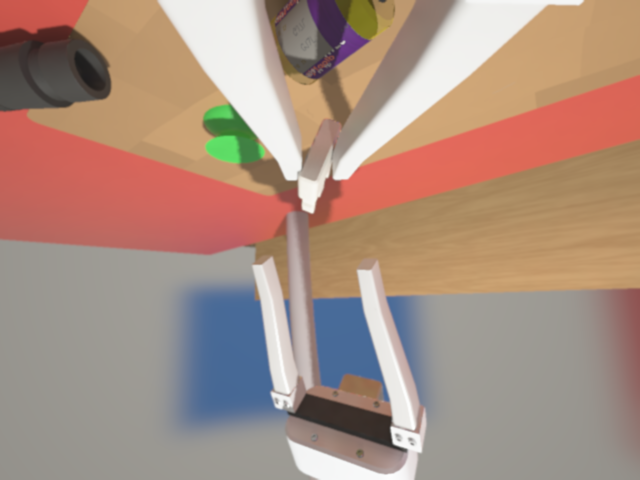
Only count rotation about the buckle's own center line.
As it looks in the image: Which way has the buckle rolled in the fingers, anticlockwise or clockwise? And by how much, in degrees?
clockwise, 23 degrees
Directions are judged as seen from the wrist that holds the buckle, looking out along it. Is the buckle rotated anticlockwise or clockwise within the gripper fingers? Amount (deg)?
clockwise, 23 degrees
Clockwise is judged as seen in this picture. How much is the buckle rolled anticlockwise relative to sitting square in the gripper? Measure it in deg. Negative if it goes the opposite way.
-23
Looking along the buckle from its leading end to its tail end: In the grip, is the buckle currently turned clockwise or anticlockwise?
anticlockwise
